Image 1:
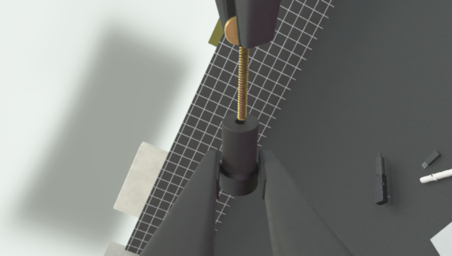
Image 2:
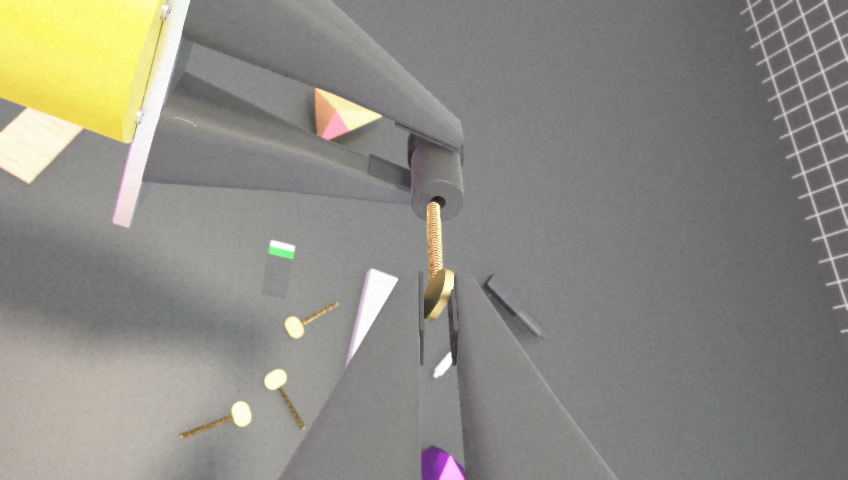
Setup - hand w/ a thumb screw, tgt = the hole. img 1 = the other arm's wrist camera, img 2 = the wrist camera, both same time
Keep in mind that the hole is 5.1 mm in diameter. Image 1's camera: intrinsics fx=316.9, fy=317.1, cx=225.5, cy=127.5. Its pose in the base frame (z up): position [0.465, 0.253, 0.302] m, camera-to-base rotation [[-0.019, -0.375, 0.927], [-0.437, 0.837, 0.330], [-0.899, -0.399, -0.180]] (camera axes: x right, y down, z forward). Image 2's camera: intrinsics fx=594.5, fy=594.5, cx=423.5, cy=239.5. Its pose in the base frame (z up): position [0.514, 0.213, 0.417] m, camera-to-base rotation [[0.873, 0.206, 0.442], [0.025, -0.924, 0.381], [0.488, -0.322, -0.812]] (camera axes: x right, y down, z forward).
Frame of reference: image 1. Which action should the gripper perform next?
Move the thumb screw 0.6 mm to the left and 1.3 mm further from the camera. Then slide it straight in.
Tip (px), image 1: x=241, y=118
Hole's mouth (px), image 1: x=240, y=121
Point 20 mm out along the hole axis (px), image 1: x=241, y=80
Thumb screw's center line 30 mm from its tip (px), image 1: x=244, y=52
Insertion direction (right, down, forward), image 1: [0.00, 0.83, 0.56]
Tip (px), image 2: x=433, y=206
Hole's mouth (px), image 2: x=437, y=202
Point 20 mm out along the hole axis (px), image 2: x=439, y=243
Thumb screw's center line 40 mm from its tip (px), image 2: x=436, y=298
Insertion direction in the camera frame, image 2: [-0.01, -0.63, 0.77]
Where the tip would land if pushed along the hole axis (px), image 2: x=433, y=202
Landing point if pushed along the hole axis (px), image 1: x=241, y=123

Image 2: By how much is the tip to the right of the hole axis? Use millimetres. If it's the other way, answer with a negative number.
-1.4
